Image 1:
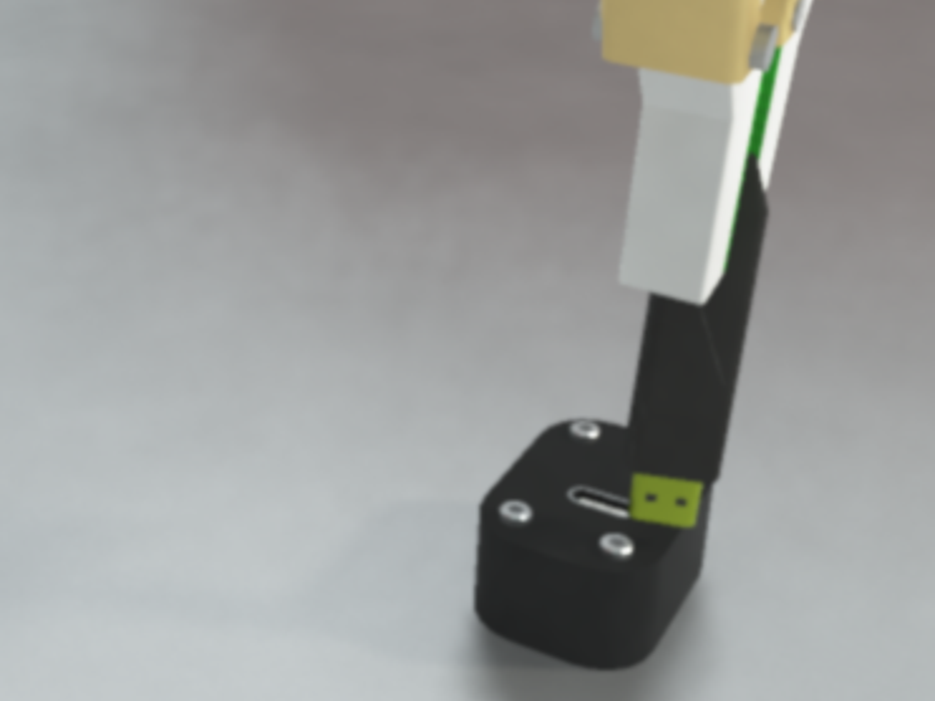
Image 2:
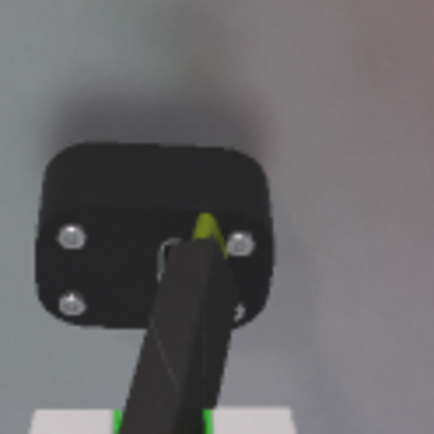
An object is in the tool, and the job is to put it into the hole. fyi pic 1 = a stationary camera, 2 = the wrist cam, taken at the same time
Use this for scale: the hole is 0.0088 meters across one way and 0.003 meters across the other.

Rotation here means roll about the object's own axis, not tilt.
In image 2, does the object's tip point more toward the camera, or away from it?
away
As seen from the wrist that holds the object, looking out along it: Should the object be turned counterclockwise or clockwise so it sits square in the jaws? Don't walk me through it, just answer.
clockwise
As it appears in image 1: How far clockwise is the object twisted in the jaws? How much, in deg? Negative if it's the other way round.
-21
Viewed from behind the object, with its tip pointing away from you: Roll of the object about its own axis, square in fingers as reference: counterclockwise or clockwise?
counterclockwise
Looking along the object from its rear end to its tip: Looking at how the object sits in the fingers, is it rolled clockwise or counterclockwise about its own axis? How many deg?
21 deg counterclockwise
